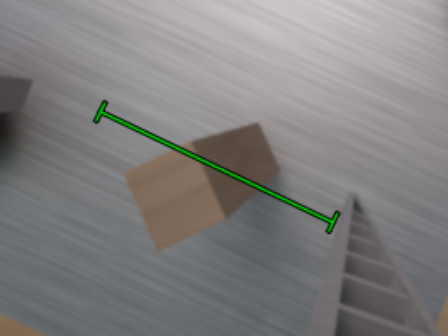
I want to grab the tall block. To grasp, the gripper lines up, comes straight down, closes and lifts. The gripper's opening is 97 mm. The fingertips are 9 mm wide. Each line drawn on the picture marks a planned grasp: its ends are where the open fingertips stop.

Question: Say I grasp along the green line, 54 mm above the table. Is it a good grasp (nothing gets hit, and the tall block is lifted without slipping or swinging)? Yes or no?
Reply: Yes
